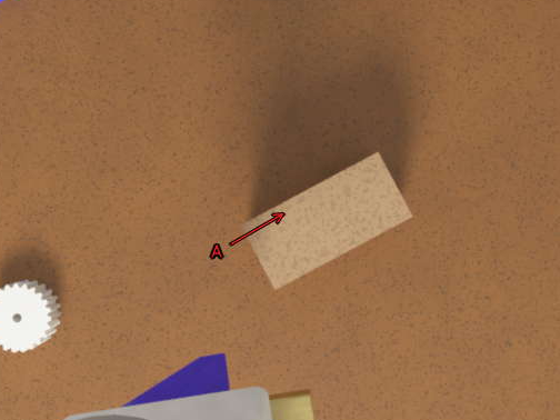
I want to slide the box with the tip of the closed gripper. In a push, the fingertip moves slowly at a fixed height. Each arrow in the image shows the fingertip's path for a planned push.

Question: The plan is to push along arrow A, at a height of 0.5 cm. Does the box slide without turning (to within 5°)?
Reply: No.

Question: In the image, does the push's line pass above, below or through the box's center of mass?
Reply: Above it

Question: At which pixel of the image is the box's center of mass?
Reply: (325, 218)

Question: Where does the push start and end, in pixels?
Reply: From (230, 244) to (282, 214)
